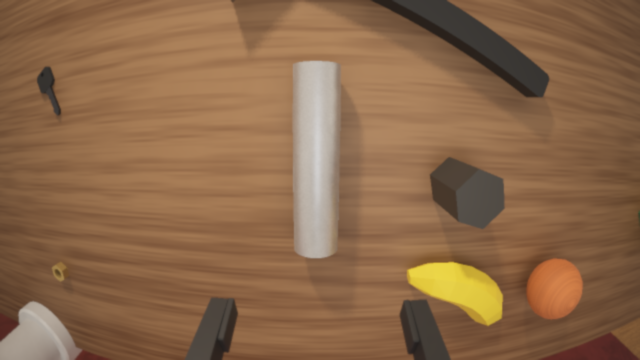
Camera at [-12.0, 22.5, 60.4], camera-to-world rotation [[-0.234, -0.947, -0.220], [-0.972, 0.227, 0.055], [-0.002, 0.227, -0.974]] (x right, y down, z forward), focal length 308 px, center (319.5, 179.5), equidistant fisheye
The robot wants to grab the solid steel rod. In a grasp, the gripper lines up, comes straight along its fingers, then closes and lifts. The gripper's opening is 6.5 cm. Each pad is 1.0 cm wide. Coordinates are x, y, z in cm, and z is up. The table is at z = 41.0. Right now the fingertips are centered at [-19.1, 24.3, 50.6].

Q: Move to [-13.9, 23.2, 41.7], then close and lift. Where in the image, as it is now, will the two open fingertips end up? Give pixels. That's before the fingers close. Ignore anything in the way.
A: [265, 143] and [370, 144]

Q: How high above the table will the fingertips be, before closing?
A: 0.7 cm

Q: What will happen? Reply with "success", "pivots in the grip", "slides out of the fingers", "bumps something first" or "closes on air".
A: success

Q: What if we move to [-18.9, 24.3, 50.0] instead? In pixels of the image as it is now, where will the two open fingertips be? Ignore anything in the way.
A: [237, 292] and [397, 293]
